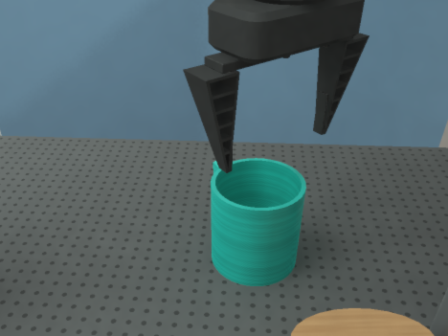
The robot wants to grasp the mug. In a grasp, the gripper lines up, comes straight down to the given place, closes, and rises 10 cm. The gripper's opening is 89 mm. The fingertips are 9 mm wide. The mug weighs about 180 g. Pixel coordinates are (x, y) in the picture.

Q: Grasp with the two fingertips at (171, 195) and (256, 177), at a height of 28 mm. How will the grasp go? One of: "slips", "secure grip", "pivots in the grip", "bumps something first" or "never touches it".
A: never touches it
